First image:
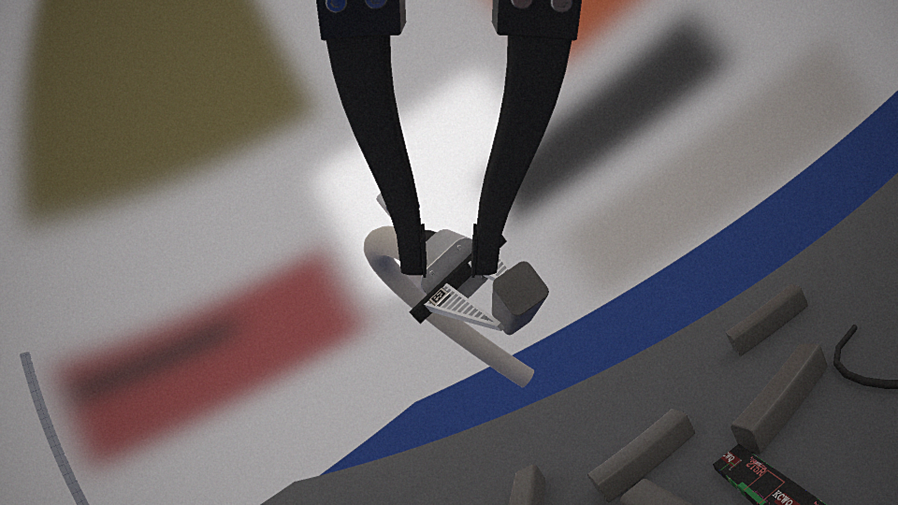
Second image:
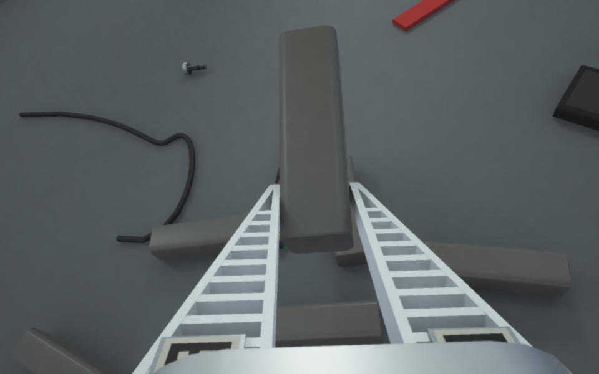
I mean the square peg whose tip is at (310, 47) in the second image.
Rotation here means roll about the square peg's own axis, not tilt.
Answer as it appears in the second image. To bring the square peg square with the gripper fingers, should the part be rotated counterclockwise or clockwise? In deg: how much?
Clockwise, 10°
